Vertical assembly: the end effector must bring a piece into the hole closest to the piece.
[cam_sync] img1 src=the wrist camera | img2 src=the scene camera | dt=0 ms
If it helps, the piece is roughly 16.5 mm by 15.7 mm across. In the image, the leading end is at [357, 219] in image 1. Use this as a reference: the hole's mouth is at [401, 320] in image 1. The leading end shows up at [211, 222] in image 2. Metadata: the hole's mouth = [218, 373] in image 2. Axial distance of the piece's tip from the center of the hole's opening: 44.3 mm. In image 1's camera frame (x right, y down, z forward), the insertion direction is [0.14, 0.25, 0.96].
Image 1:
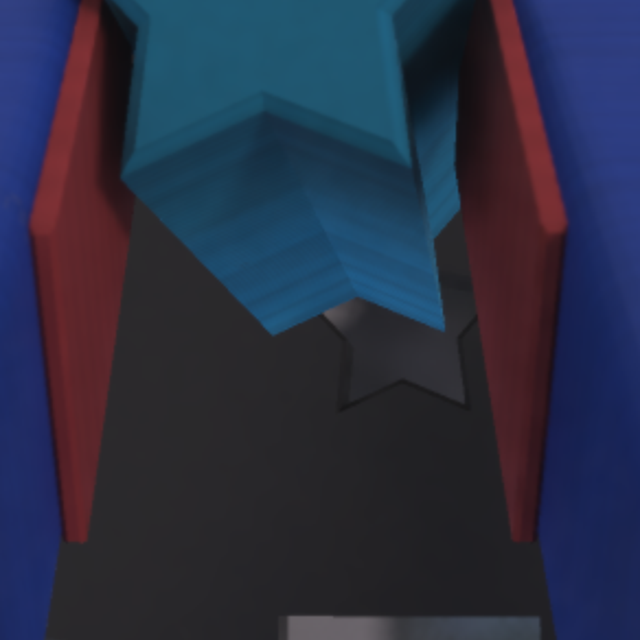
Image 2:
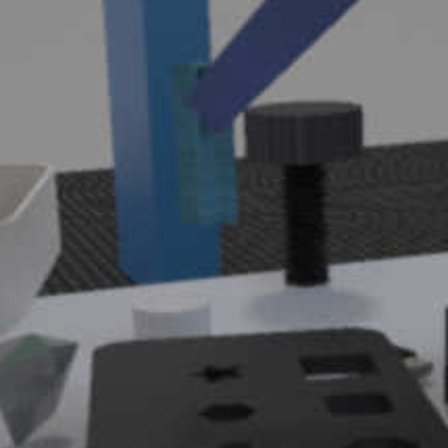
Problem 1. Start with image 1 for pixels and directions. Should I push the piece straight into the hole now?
Yes. It's lined up and straight, so guide it straight in.
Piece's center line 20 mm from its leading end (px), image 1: [325, 138]
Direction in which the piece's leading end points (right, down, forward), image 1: [0.14, 0.25, 0.96]
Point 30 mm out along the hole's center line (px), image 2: [213, 272]
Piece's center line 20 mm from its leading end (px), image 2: [208, 150]
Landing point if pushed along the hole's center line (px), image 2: [218, 373]
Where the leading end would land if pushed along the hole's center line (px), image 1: [401, 320]
